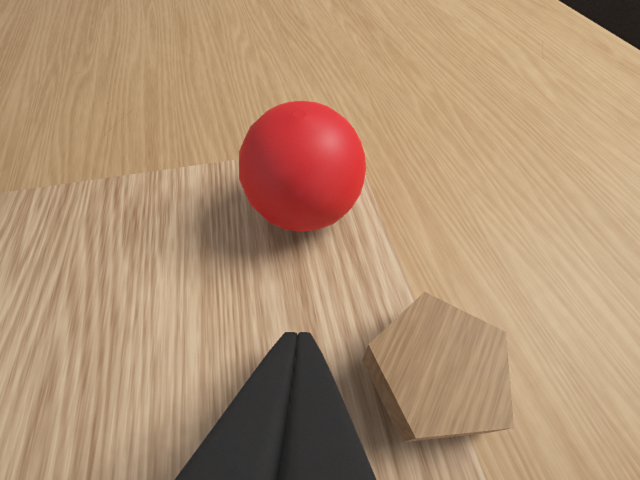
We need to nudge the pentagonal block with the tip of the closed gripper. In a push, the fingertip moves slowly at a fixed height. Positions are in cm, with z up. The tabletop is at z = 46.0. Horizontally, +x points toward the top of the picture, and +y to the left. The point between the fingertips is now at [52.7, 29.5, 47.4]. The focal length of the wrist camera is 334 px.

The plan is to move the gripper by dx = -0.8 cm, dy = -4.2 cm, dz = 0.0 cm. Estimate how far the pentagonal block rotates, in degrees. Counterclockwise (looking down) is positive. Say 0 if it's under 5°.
0

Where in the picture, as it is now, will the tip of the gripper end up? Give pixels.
[397, 360]

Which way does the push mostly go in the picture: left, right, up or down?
right

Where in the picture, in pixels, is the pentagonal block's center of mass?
[435, 368]

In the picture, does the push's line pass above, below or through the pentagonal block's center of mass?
Through it

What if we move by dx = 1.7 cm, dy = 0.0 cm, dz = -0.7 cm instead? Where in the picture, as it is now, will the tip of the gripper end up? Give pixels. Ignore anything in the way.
[299, 310]
